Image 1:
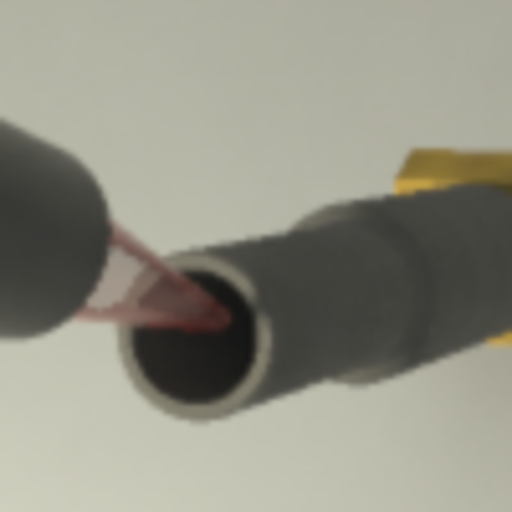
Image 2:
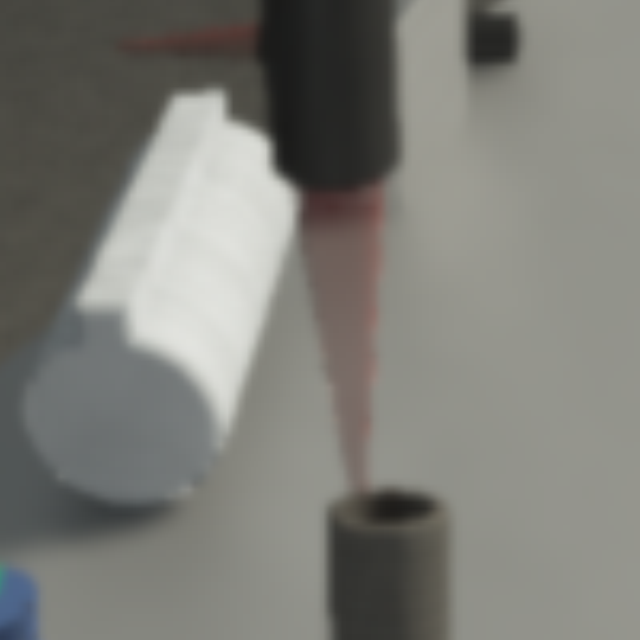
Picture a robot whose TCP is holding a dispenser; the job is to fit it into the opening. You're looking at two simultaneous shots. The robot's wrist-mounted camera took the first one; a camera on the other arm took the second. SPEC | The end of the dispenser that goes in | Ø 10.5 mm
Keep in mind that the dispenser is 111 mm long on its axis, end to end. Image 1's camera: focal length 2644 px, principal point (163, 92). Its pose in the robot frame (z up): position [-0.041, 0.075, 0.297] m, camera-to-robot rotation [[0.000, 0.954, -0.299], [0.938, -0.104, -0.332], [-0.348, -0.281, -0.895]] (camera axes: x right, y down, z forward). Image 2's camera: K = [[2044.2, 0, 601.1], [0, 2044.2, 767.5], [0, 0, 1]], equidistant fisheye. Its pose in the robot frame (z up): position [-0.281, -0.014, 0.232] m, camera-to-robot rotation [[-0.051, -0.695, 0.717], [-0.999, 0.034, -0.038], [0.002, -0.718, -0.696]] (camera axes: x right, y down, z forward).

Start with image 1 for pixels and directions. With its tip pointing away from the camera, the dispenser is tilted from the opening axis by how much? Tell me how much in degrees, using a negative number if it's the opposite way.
+4
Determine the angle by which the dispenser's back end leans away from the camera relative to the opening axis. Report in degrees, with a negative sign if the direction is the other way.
-4
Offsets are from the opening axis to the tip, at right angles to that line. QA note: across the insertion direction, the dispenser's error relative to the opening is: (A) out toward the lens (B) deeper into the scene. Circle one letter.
A
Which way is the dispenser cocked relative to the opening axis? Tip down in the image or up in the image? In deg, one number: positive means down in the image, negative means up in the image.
+12
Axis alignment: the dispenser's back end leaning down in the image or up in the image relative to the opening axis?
Up
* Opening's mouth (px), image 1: (193, 336)
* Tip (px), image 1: (217, 318)
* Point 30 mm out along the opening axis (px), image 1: (49, 375)
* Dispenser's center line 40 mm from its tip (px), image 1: (24, 242)
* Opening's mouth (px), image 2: (387, 507)
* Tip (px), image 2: (357, 489)
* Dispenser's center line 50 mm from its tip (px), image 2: (331, 84)
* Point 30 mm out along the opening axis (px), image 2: (384, 257)
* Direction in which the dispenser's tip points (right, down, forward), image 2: [-0.01, 0.77, 0.64]
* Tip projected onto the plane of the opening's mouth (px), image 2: (358, 511)
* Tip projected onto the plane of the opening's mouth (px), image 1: (228, 315)
